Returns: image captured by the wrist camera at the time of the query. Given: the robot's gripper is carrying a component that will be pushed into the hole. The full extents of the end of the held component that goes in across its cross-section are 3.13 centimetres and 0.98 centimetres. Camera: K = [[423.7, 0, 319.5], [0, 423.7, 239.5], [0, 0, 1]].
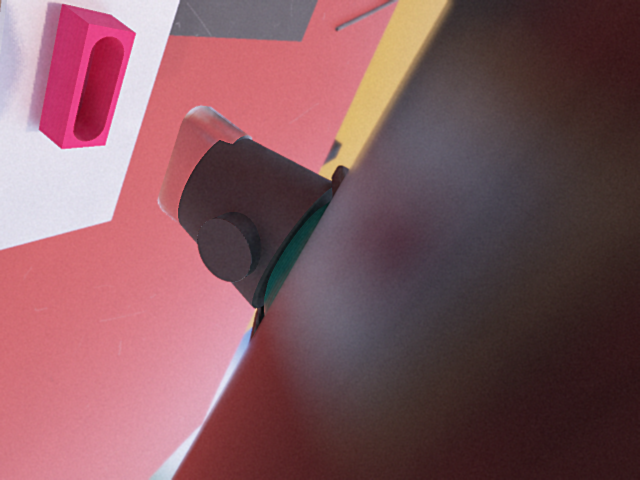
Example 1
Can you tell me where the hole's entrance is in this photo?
[98, 92]
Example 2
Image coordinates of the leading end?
[182, 159]
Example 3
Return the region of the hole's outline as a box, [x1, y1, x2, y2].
[73, 36, 123, 141]
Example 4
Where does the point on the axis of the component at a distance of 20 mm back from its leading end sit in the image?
[242, 206]
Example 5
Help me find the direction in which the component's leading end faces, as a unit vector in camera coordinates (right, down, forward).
[-0.77, -0.60, 0.19]
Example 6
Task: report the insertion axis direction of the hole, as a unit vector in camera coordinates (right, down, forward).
[-0.77, -0.60, 0.19]
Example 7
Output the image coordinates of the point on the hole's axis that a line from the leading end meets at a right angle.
[191, 166]
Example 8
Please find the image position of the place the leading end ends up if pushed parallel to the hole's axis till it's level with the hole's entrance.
[85, 82]
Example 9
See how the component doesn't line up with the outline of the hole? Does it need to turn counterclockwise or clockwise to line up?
clockwise
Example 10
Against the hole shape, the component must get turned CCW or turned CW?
CW
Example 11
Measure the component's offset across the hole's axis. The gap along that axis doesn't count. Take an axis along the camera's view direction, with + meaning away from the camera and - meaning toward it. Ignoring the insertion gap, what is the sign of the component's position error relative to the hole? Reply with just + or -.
-
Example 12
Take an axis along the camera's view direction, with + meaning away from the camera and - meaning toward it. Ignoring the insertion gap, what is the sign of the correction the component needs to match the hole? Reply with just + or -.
+
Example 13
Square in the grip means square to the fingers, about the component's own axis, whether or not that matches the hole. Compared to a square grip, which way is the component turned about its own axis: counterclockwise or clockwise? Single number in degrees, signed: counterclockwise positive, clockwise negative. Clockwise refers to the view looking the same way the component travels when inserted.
3
